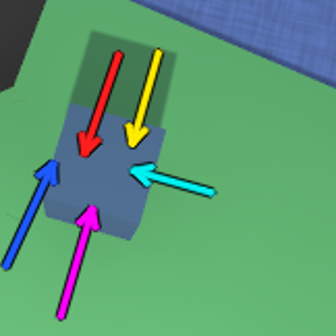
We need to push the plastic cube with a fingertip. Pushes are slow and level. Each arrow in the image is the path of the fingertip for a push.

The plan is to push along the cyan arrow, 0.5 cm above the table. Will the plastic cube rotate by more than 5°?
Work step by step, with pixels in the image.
The push goes from [211, 192] to [133, 170].
In the image, it goes mostly left.
The center of mass is at [102, 175]. Projected to the push's height, it's at [100, 183].
The push's line passes above the center of mass.
Pushing left, above the center of mass, turns it counterclockwise.
Answer: Yes.
